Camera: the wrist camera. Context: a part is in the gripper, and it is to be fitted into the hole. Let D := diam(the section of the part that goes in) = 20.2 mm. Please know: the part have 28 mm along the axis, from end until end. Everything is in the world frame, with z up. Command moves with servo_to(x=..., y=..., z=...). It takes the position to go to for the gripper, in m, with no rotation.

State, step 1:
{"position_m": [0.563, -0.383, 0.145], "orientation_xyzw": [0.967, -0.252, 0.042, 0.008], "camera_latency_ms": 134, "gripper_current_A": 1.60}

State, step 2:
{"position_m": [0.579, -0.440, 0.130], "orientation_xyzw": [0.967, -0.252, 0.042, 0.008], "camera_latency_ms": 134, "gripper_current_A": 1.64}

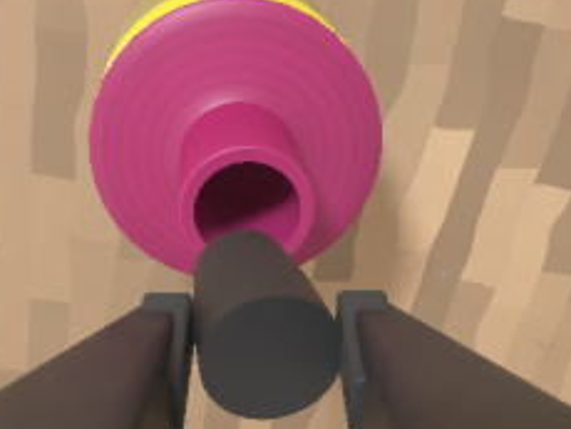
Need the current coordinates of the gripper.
[0.579, -0.440, 0.130]

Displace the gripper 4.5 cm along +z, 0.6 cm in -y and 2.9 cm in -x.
servo_to(x=0.550, y=-0.446, z=0.175)

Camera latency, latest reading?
134 ms
